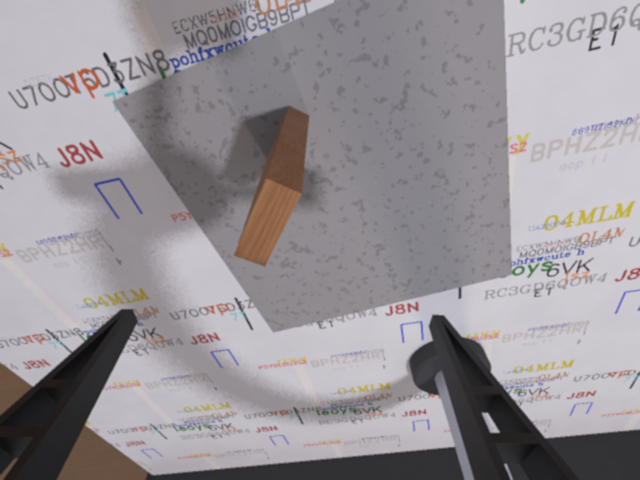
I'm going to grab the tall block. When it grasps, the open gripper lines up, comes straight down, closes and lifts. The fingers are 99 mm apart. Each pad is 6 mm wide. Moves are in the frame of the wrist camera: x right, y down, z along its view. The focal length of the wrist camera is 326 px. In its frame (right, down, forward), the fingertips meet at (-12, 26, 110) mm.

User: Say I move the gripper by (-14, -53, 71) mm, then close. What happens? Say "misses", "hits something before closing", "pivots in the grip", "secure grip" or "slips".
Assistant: secure grip

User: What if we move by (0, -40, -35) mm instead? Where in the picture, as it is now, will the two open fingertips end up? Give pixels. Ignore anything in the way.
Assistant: (50, 175) and (480, 185)

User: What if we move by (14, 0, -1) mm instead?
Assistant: (175, 316) and (472, 321)

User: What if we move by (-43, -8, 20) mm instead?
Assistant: (55, 283) and (305, 287)

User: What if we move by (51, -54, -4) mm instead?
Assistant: (287, 149) and (591, 157)

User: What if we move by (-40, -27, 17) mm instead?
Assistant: (57, 235) and (314, 241)

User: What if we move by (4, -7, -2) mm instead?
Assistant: (143, 293) and (443, 299)

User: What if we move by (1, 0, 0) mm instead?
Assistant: (139, 315) and (433, 320)

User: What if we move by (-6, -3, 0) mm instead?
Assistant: (118, 307) and (413, 312)
